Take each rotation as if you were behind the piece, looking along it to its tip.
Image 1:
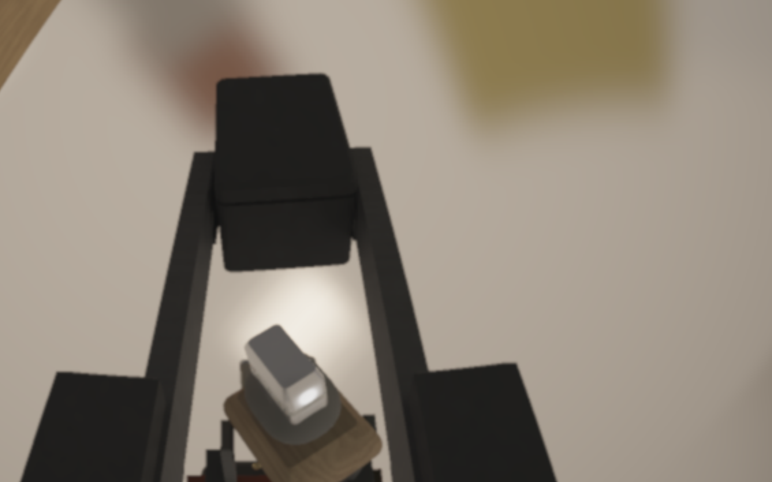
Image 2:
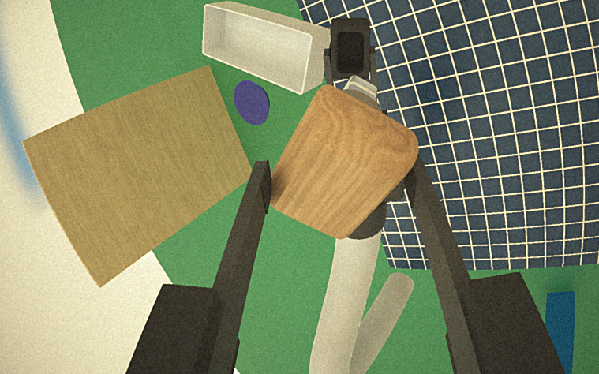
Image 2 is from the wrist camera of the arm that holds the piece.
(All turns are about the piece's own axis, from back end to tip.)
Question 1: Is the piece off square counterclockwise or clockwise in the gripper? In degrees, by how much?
29.9° clockwise
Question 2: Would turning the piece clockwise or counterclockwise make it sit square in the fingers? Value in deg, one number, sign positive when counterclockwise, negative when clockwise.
29.9
